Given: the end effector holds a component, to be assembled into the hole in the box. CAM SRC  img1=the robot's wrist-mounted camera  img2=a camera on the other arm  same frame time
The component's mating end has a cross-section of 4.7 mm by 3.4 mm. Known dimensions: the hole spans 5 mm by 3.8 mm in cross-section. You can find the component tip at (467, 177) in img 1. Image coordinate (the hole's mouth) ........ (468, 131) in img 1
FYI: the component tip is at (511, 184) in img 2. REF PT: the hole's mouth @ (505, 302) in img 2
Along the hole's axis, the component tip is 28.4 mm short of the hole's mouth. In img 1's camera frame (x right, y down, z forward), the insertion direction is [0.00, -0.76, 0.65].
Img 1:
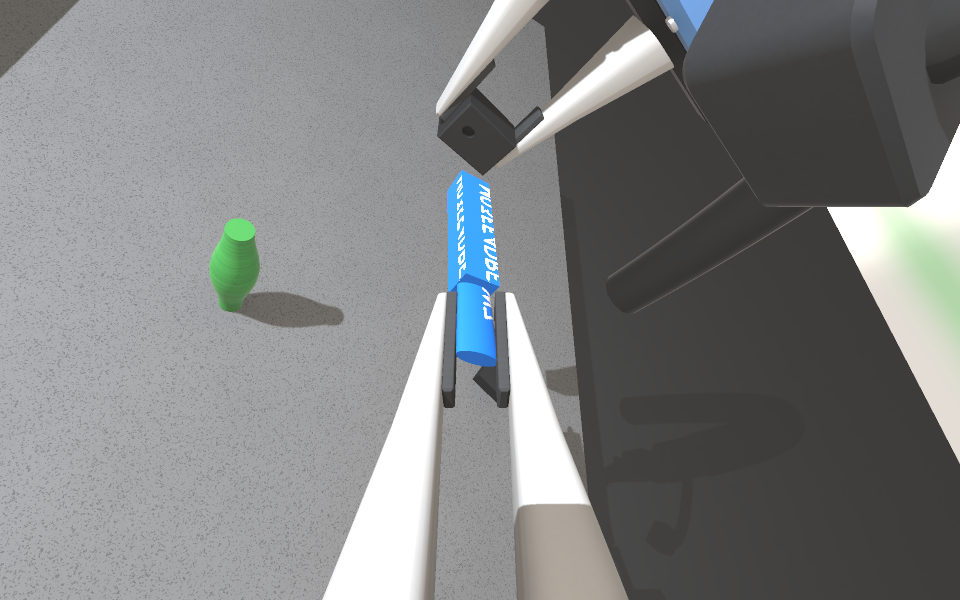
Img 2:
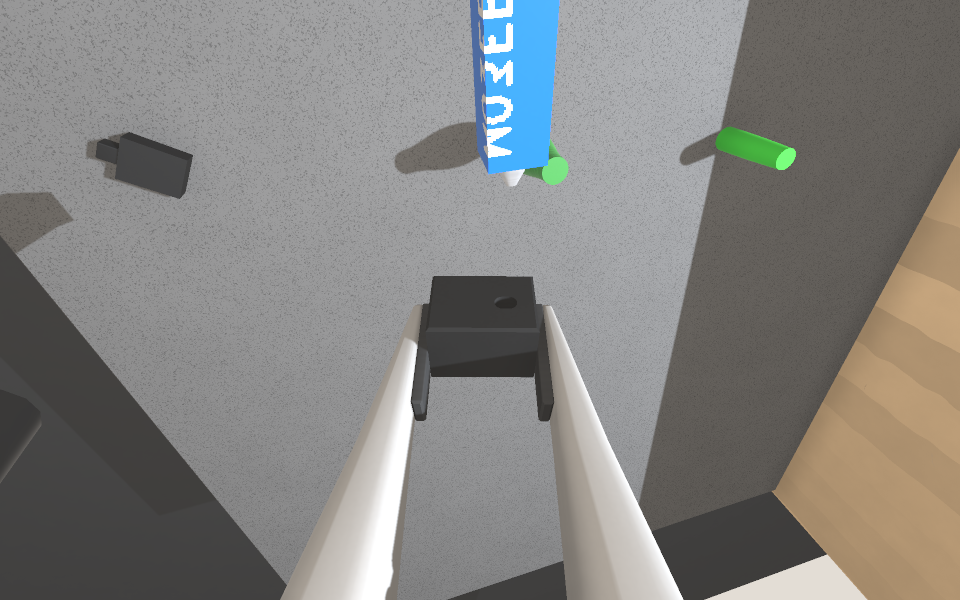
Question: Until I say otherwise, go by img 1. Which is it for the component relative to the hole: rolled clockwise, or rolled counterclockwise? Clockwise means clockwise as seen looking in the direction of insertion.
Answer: counterclockwise
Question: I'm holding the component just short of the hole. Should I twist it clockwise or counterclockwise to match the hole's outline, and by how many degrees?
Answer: Clockwise, 12 degrees.
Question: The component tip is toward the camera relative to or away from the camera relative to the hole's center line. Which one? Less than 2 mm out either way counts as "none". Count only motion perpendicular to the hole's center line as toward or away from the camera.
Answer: none
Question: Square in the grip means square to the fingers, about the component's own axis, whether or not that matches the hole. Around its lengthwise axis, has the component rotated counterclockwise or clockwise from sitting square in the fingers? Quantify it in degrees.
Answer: clockwise, 32°
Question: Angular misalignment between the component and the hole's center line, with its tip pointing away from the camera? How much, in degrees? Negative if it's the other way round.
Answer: -1
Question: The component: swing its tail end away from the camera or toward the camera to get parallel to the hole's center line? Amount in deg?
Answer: toward, 1°
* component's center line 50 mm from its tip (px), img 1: (474, 298)
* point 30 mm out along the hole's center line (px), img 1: (467, 180)
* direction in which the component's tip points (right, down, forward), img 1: [-0.05, -0.77, 0.64]
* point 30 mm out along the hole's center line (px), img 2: (512, 175)
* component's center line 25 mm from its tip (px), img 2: (512, 15)
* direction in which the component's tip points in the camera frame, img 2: [0.04, 0.71, 0.70]
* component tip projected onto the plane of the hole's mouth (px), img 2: (505, 302)
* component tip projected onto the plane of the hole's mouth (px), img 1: (468, 132)
